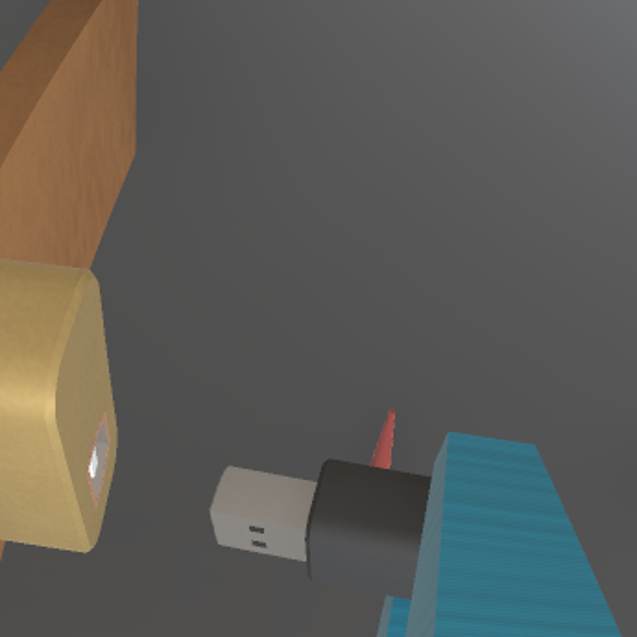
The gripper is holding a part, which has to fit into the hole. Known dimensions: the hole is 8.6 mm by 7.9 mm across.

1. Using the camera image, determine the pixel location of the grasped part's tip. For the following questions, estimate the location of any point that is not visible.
[220, 502]
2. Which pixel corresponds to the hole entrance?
[99, 458]
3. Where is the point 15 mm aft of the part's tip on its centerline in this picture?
[340, 525]
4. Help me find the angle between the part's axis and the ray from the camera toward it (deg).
76
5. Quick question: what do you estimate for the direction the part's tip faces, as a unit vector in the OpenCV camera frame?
[-0.98, -0.18, -0.03]
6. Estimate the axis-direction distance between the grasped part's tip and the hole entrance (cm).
1.62
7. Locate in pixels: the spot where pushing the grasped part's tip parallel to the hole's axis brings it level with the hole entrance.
[92, 484]
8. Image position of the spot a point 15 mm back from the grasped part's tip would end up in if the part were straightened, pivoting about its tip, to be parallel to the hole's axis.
[341, 518]
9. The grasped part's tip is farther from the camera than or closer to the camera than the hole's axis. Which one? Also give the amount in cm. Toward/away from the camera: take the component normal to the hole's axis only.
0.20 cm closer
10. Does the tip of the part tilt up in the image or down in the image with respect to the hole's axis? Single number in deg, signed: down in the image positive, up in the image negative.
-3
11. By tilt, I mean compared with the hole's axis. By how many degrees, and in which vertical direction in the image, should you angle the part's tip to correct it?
3° down
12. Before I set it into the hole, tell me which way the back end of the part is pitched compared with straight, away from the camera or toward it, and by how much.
Toward the camera by 11°
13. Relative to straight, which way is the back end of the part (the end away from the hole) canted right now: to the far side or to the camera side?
Camera side
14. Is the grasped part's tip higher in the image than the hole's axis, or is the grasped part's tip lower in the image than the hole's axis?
lower
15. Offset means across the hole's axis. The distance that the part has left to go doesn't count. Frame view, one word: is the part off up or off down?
down
